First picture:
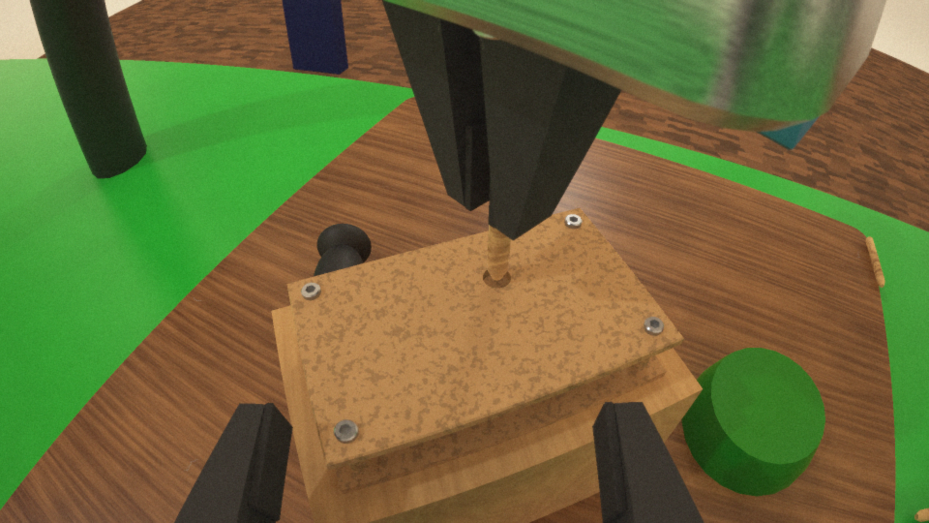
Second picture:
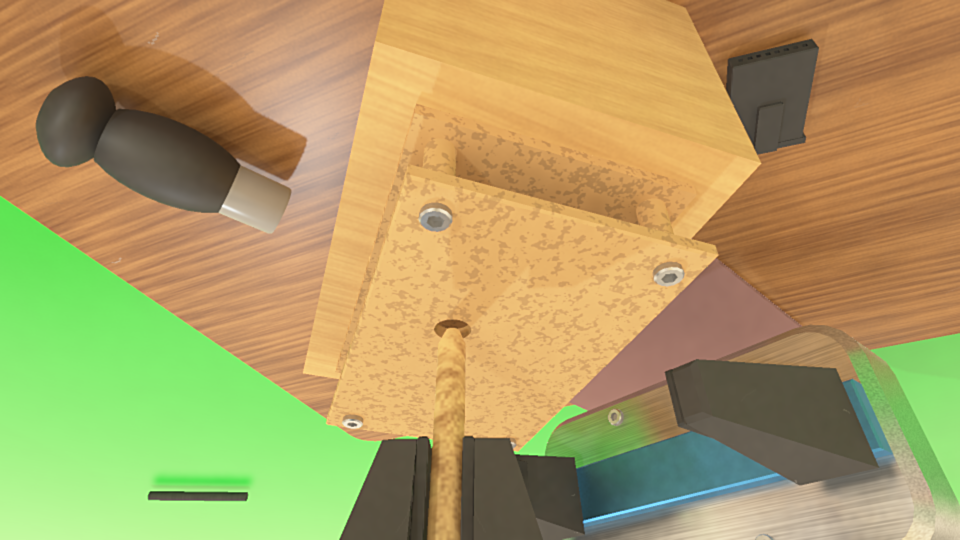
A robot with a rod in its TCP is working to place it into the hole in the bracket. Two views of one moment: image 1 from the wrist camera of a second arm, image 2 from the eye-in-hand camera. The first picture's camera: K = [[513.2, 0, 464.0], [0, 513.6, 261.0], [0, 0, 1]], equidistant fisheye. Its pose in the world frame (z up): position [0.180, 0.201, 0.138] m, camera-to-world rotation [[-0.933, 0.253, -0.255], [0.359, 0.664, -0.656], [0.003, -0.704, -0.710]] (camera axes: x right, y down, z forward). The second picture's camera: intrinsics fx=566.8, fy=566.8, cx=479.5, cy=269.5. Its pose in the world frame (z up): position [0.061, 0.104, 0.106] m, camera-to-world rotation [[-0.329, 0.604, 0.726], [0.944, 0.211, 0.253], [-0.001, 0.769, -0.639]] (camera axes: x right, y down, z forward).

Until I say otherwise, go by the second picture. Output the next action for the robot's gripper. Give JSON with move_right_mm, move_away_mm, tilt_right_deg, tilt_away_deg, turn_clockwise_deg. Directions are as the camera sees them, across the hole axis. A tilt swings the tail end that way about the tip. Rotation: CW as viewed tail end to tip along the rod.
{"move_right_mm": 0.0, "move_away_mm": 0.0, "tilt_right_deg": 0, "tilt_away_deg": 0, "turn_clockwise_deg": 0}
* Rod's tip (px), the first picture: (496, 276)
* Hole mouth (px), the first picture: (496, 277)
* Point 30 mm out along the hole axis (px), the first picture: (503, 172)
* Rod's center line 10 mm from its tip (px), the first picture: (499, 245)
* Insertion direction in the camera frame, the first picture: [0.00, 0.70, 0.71]
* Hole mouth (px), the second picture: (452, 329)
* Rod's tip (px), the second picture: (452, 331)
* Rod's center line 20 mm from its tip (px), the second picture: (448, 439)
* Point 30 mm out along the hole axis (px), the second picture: (446, 502)
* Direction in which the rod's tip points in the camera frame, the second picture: [0.00, -0.77, 0.64]
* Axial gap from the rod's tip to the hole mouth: 0.4 mm
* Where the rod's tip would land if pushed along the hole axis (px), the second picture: (452, 329)
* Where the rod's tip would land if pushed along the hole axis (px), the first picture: (496, 277)
